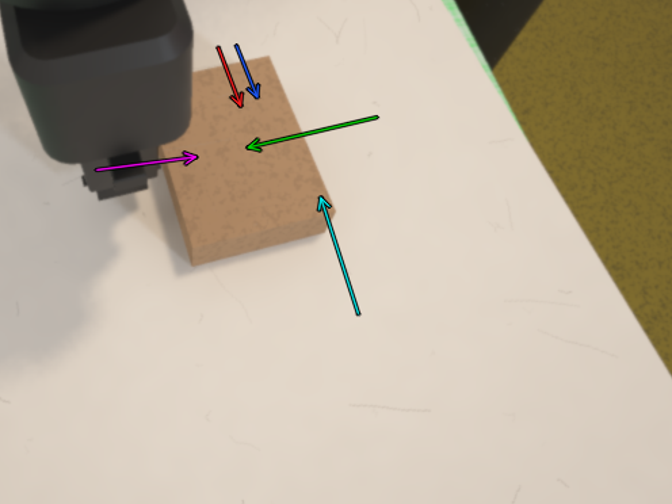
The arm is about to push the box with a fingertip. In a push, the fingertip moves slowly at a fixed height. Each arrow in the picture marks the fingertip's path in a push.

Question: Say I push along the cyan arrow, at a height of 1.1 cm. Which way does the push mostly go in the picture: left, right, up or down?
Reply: up

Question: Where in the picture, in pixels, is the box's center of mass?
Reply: (232, 156)

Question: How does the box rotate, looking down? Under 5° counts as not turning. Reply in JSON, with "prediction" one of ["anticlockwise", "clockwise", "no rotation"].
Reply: {"prediction": "anticlockwise"}
